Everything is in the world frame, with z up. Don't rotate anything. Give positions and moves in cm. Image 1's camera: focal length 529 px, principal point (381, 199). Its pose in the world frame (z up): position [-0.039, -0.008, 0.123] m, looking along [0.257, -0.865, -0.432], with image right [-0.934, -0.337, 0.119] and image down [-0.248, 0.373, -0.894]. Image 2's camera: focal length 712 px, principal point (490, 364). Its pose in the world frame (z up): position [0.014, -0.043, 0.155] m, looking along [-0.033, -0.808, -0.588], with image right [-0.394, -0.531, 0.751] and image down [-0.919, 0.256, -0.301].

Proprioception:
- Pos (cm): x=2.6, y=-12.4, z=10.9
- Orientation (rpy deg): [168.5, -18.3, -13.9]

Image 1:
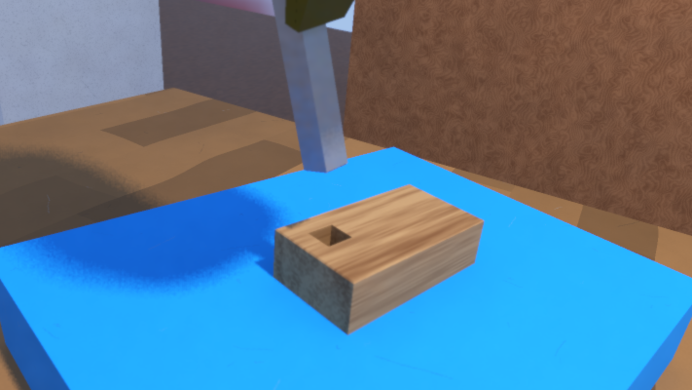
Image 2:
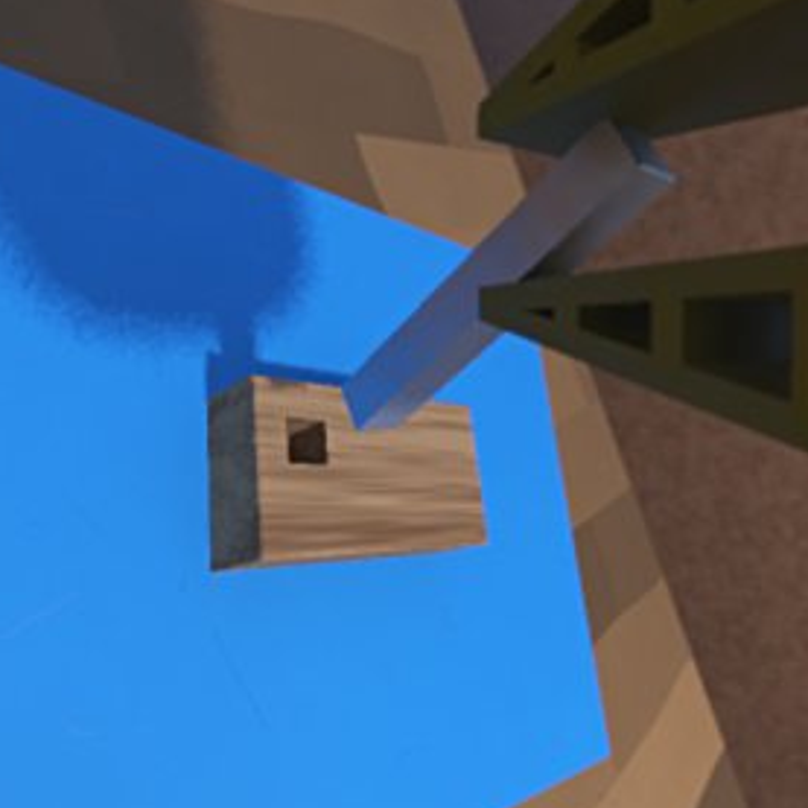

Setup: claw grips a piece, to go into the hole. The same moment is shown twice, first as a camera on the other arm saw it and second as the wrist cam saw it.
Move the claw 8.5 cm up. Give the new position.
x=2.6, y=-12.4, z=19.4
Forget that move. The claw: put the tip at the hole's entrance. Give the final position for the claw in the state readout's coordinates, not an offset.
x=2.5, y=-12.7, z=8.8
